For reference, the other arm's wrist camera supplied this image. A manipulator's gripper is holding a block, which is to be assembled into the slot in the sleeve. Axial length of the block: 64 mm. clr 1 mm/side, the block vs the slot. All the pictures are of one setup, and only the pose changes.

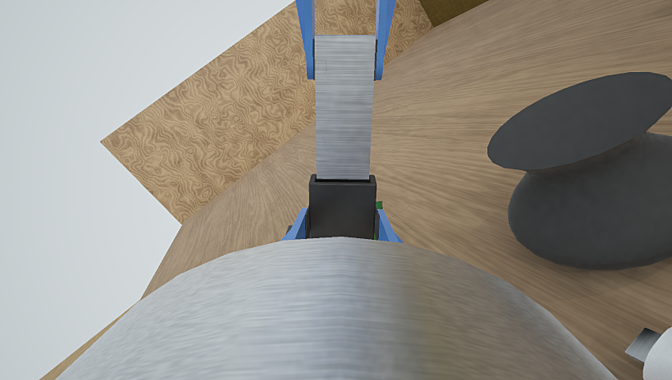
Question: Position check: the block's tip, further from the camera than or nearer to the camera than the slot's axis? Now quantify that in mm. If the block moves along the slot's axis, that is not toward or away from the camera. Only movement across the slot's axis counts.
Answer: 0 mm

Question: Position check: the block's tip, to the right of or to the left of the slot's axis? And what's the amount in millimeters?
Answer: 0 mm

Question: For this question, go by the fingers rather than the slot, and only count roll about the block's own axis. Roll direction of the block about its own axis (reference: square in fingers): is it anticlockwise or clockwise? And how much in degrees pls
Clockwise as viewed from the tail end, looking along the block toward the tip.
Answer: 0°

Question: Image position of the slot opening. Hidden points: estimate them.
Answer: (342, 178)

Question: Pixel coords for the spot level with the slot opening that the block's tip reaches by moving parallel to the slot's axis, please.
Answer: (342, 178)

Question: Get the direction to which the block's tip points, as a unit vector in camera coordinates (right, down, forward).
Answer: [-0.01, 0.93, 0.37]

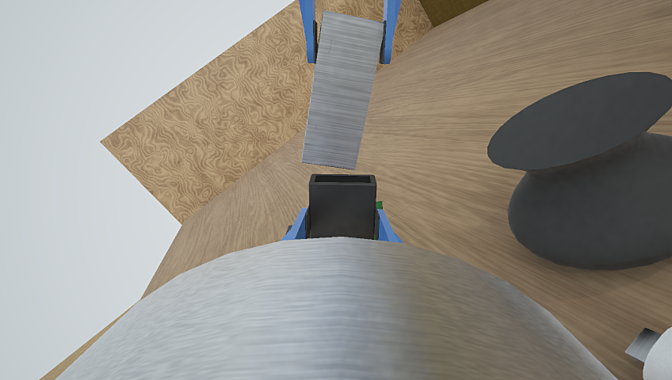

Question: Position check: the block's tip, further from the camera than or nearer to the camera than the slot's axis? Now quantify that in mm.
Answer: 3 mm nearer

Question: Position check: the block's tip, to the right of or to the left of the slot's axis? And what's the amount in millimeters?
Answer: 7 mm left

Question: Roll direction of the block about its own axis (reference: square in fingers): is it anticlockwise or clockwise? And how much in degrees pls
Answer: 7° anticlockwise

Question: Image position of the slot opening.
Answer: (342, 178)

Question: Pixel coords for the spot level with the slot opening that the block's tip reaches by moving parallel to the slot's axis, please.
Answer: (328, 180)

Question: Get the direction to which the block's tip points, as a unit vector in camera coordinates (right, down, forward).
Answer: [-0.17, 0.91, 0.37]

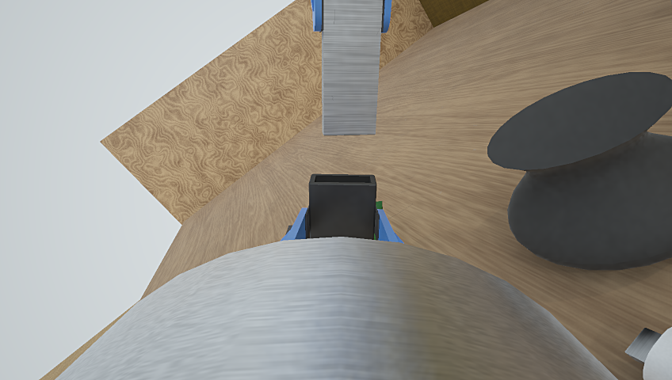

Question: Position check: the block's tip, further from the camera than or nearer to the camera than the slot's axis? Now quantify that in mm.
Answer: 8 mm further

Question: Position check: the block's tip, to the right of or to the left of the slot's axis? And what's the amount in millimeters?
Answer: 2 mm right

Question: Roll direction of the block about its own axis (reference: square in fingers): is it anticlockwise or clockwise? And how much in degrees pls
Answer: 0°

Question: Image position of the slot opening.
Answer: (342, 178)

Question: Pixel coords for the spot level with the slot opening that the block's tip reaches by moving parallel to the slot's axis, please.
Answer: (347, 173)

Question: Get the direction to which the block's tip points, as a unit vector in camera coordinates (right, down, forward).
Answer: [-0.01, 0.93, 0.36]

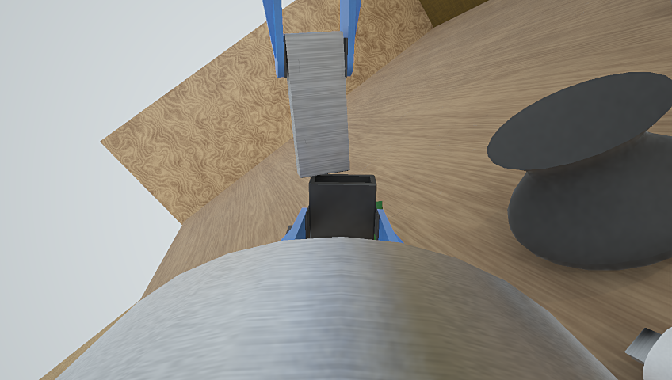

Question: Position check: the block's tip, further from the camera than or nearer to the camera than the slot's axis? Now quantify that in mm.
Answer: 4 mm further

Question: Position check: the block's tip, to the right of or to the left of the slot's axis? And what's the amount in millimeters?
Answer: 10 mm left

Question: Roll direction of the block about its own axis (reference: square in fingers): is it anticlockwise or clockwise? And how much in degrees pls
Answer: 2° anticlockwise

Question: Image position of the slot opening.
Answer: (342, 178)

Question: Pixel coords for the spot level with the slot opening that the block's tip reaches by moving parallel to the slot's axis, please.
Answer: (323, 176)

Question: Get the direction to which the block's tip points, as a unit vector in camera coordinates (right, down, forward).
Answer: [0.06, 0.93, 0.37]

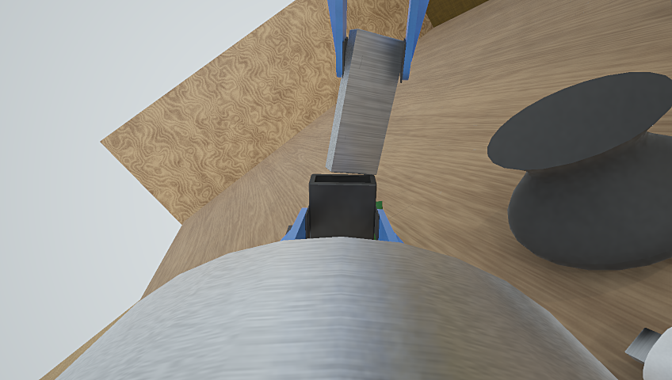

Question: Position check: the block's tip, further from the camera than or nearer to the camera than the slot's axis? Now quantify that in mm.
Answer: 5 mm further

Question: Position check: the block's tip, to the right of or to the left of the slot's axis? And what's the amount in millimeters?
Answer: 4 mm right

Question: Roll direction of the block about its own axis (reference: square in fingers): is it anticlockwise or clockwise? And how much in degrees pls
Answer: 30° anticlockwise

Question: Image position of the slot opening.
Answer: (342, 178)

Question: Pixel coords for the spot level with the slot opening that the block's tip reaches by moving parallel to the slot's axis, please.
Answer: (351, 176)

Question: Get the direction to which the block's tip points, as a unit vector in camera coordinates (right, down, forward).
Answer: [-0.18, 0.93, 0.31]

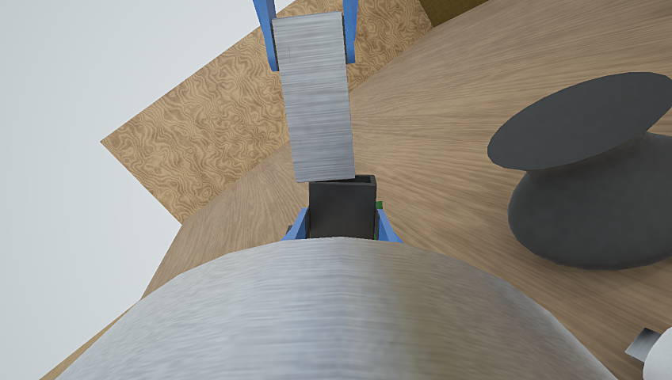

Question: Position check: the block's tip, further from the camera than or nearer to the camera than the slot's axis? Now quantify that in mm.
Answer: 18 mm nearer

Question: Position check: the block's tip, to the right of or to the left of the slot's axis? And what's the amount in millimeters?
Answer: 8 mm left

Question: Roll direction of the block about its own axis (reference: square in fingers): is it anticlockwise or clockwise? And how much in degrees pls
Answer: 0°

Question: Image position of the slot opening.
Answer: (342, 178)

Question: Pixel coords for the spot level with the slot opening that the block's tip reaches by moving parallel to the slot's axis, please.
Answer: (326, 192)

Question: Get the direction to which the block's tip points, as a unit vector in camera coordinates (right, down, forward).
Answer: [0.10, 0.93, 0.36]

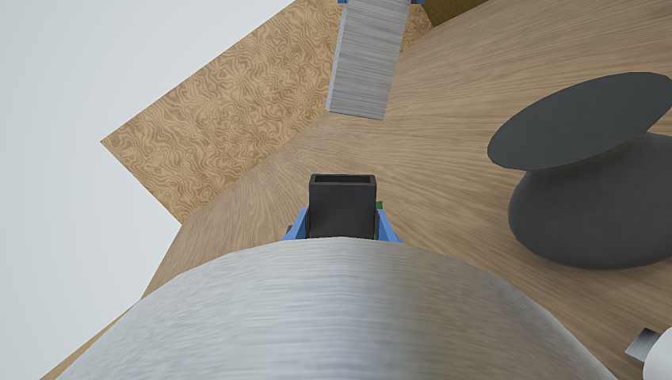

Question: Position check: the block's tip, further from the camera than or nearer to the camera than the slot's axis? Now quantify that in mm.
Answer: 4 mm nearer

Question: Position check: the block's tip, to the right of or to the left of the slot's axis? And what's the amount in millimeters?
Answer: 5 mm right

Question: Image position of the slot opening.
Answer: (342, 178)

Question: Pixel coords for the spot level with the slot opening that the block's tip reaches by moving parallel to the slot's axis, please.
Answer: (352, 181)

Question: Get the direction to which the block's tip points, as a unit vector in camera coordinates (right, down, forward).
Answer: [-0.19, 0.93, 0.33]

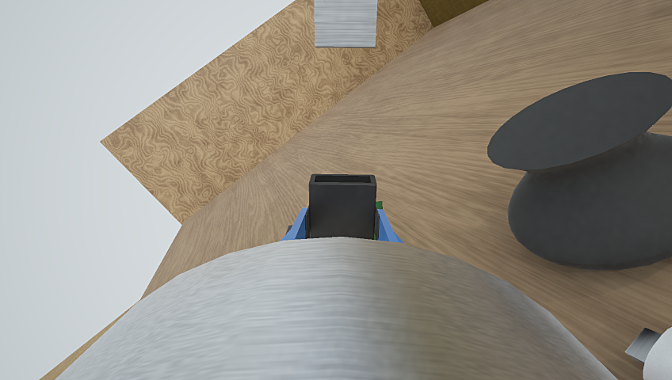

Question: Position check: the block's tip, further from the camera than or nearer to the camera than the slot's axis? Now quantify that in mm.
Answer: 0 mm

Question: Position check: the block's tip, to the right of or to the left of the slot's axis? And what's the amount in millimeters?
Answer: 0 mm

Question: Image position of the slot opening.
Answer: (342, 178)

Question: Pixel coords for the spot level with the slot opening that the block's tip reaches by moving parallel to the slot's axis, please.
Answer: (342, 178)

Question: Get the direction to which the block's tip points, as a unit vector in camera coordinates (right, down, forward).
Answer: [-0.01, 0.93, 0.37]
